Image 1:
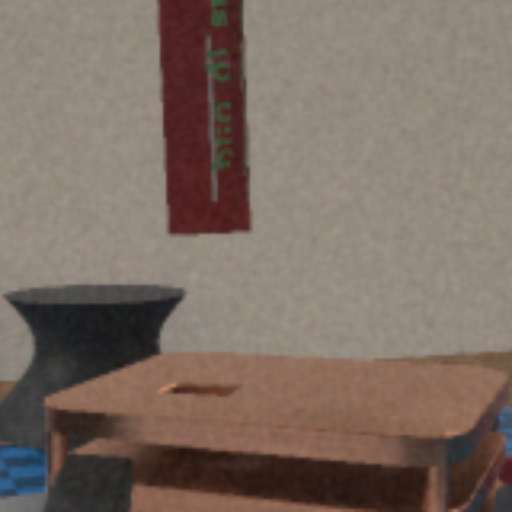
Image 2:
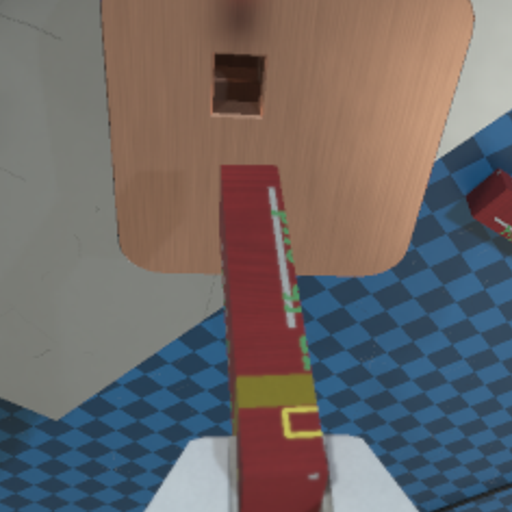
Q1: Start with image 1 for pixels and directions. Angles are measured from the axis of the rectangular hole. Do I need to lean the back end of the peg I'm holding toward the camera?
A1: Yes.

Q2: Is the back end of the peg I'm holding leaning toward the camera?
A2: No.

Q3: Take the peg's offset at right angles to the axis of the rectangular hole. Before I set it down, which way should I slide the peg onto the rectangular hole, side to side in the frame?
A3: Left

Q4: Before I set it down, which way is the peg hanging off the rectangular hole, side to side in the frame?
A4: Right

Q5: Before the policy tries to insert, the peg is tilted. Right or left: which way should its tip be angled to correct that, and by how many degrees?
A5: Left, 2 degrees
